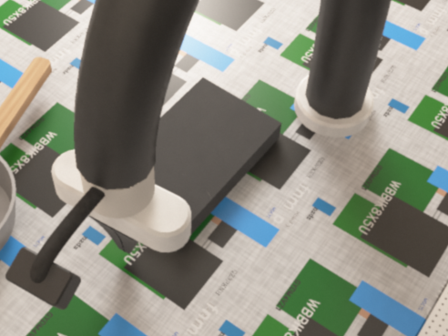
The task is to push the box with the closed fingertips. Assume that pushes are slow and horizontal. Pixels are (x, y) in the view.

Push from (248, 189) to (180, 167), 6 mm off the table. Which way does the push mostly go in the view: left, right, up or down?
left

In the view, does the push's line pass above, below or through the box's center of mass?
Below it

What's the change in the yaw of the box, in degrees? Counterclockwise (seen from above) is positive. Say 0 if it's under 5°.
-13
